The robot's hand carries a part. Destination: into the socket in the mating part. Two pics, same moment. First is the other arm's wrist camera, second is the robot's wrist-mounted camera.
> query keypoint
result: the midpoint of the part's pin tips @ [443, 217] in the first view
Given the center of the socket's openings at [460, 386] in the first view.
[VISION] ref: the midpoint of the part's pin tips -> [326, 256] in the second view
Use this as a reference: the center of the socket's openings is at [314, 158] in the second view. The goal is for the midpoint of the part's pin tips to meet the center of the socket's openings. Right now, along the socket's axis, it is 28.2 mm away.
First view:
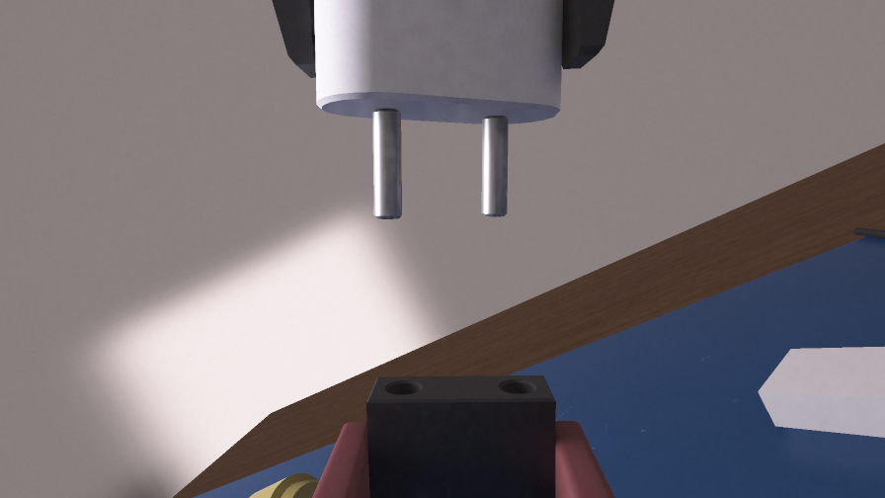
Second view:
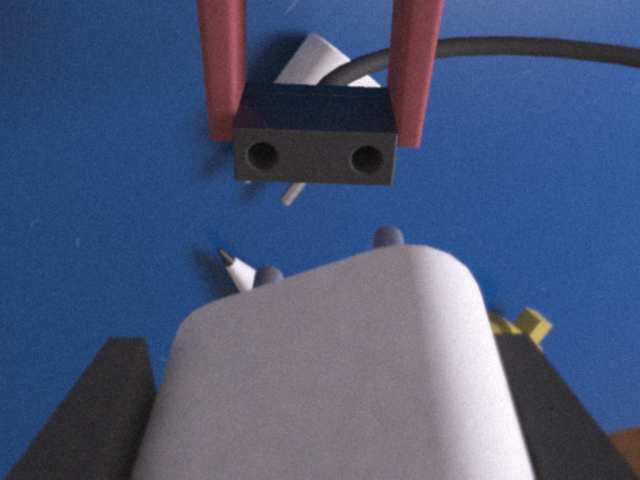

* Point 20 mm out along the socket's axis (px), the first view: [458, 268]
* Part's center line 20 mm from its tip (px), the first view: [443, 92]
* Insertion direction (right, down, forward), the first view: [0.02, 0.99, 0.11]
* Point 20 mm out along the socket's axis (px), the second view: [312, 215]
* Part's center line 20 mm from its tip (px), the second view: [323, 350]
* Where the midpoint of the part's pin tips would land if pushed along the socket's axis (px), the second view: [326, 168]
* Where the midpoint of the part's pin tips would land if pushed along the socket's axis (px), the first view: [446, 382]

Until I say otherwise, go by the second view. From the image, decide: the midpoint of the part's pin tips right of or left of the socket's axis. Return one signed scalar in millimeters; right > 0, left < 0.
2.2

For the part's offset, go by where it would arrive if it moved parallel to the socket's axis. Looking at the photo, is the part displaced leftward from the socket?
No

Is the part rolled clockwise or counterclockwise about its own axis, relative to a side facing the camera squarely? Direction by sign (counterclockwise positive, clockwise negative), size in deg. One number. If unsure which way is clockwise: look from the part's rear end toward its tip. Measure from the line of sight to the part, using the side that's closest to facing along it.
24

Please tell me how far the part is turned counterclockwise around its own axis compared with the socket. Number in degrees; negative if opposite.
25

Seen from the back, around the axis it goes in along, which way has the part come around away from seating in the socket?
Counterclockwise

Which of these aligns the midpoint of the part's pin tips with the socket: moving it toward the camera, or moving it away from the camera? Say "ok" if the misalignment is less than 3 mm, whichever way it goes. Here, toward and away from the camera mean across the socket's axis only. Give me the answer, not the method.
ok

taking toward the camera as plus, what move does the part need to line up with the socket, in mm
+2.0 mm

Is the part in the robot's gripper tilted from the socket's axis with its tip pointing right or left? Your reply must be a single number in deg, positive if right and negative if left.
1

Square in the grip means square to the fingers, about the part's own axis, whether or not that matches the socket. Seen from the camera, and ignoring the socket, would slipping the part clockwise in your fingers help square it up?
Yes

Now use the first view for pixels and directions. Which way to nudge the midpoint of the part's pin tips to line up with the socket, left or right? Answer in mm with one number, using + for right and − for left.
2.3
